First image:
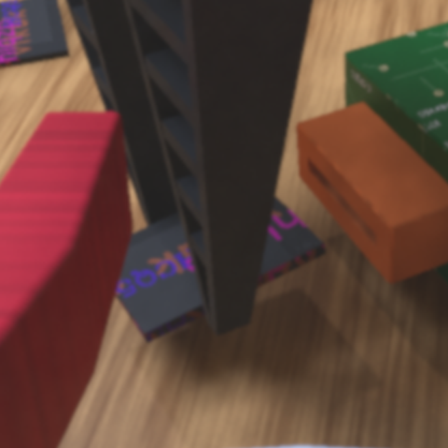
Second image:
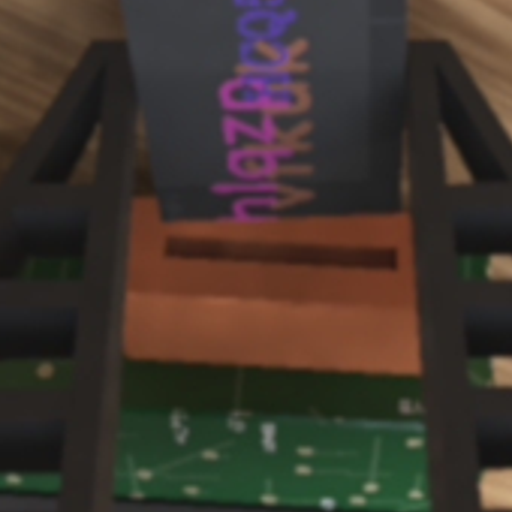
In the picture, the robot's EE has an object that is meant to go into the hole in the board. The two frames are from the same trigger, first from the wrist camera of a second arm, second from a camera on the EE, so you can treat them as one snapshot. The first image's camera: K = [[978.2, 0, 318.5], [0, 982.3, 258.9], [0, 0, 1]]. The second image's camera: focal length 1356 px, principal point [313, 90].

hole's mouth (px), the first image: [340, 200]
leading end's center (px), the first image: [290, 212]
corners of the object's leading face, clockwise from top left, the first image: [256, 175], [325, 243], [327, 253], [258, 185]
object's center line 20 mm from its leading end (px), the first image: [184, 263]
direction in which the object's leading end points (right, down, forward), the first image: [0.85, -0.43, 0.30]
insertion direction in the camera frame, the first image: [0.89, -0.33, 0.32]
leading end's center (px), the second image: [281, 211]
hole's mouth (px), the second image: [280, 252]
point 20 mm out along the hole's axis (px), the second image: [282, 141]
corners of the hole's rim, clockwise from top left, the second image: [166, 234], [397, 247], [397, 270], [163, 257]
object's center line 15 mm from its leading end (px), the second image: [273, 109]
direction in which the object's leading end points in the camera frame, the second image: [0.03, 0.69, 0.72]
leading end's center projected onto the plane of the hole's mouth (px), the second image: [280, 261]
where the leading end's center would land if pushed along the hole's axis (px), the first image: [340, 195]
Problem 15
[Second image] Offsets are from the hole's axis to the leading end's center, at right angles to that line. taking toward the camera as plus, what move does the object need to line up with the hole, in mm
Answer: -1.1 mm
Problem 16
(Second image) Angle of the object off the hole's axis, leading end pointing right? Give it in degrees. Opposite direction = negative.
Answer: 3.2
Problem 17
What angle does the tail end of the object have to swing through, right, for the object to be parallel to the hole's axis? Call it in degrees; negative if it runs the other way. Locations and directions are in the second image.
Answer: 3.2
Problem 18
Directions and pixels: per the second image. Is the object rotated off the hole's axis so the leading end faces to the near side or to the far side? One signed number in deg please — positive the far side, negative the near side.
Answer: -5.4
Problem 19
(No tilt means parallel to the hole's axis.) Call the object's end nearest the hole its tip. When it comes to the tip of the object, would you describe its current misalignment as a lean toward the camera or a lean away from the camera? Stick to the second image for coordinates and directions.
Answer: Toward
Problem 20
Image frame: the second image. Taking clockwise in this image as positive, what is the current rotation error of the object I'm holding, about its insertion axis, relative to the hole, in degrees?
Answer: -4.0°
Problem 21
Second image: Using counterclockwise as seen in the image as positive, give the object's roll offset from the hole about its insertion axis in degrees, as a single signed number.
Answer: 4.0
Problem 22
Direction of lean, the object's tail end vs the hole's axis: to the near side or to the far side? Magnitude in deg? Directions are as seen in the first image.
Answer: 0.8° to the far side
